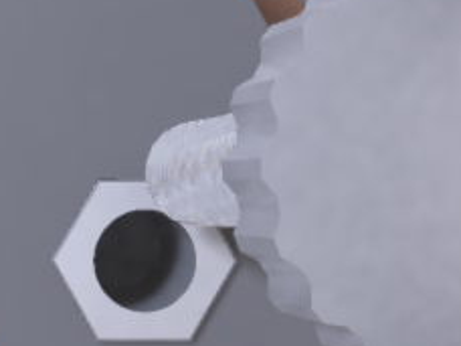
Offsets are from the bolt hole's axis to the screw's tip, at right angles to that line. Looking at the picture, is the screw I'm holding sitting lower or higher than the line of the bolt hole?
higher
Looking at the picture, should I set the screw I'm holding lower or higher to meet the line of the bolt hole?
lower
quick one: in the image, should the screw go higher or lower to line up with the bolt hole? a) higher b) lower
b
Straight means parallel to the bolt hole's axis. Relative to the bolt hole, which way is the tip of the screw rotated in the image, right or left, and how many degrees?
Left, 7.0 degrees
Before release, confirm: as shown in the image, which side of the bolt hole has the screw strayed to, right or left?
Right
